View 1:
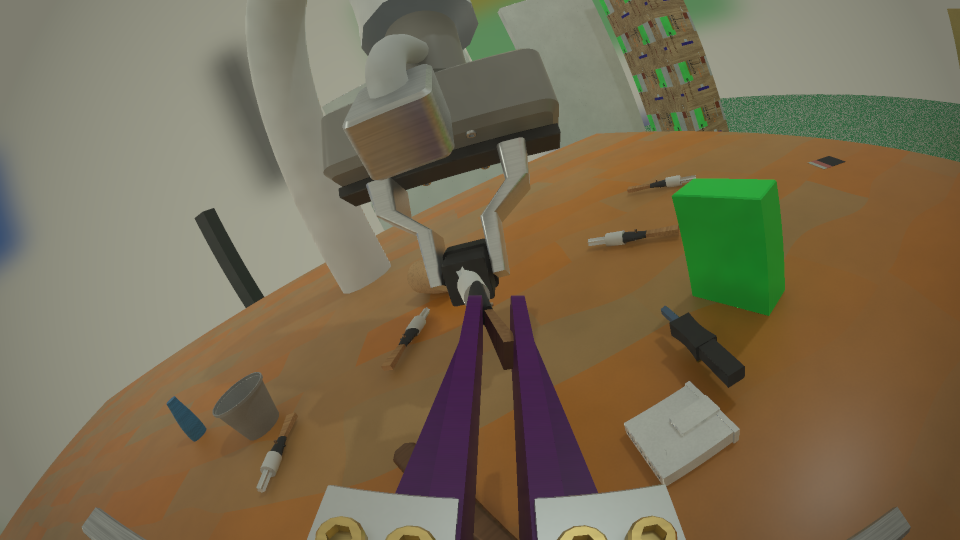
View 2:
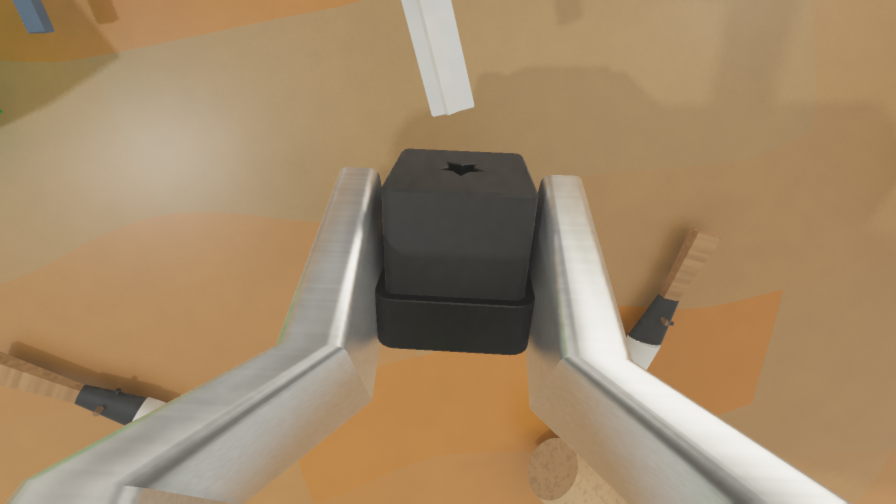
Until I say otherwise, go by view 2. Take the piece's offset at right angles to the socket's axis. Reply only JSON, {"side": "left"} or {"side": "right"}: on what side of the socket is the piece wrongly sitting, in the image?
{"side": "left"}
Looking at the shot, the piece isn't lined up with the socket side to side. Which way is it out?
Left
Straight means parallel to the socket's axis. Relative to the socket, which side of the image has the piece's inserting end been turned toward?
Right
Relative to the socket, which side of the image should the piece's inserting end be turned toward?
Left
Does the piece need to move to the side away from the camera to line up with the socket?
Yes
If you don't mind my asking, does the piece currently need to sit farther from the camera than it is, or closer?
farther
